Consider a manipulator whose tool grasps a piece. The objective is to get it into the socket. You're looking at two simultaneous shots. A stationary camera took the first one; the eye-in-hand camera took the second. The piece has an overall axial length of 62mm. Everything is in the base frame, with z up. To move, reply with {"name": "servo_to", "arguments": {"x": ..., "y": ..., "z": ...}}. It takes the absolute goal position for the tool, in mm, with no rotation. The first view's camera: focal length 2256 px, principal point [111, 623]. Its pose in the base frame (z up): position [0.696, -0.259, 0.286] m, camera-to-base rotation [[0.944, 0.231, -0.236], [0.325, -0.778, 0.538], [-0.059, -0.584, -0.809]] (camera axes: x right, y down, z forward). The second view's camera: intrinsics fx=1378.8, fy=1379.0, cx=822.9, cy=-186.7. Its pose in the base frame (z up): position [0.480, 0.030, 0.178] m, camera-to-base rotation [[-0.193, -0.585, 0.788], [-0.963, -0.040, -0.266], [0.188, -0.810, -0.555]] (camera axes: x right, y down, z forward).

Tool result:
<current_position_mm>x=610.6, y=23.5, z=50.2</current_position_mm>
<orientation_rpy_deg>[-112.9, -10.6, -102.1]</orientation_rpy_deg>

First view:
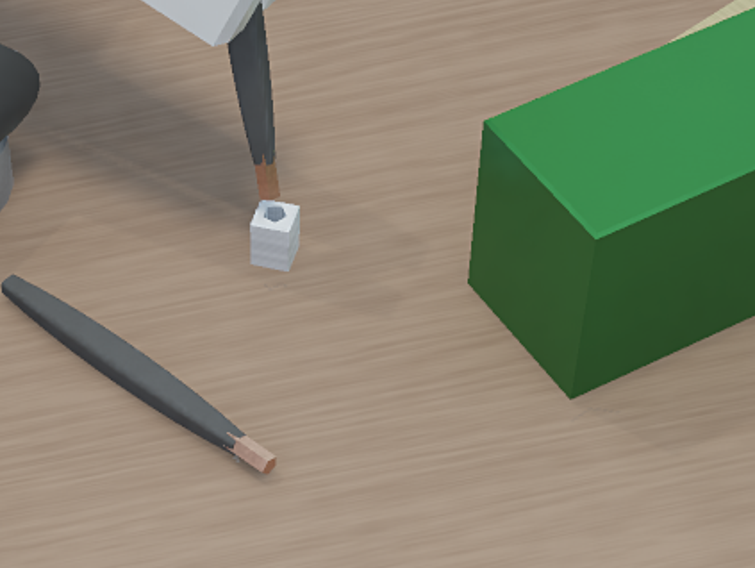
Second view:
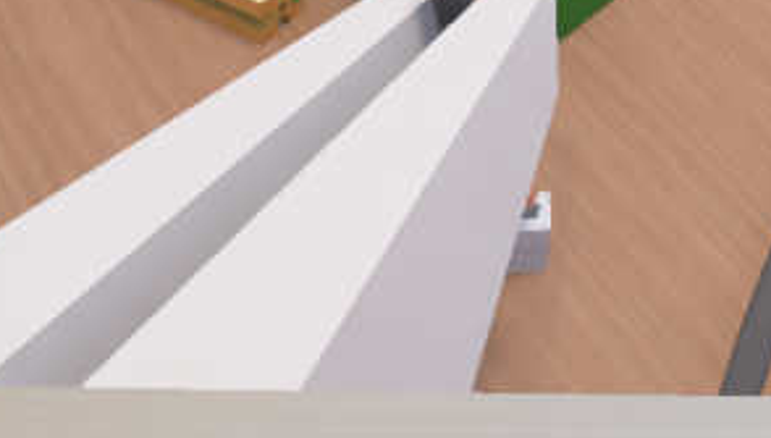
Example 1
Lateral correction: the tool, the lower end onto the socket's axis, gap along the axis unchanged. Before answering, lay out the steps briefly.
Now at x=610.6, y=23.5, z=50.2
Move by x=1.0, y=-0.3, z=0.0
x: 610.6 + 1.0 = 611.6
y: 23.5 - 0.3 = 23.2
z: 50.2 + 0.0 = 50.2
Answer: {"name": "servo_to", "arguments": {"x": 611.6, "y": 23.2, "z": 50.2}}
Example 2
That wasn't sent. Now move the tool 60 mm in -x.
{"name": "servo_to", "arguments": {"x": 550.6, "y": 23.5, "z": 50.2}}
